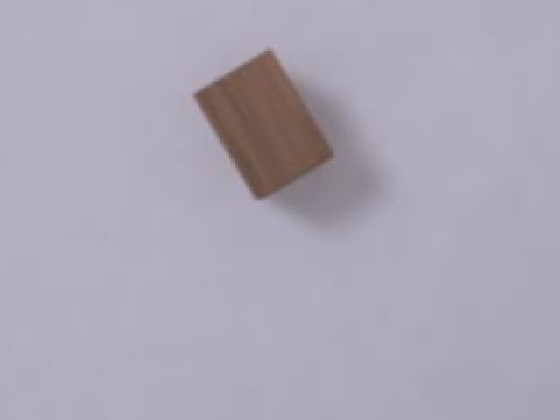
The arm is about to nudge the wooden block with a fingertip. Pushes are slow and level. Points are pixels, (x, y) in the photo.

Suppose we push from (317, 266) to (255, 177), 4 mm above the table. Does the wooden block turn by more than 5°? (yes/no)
yes
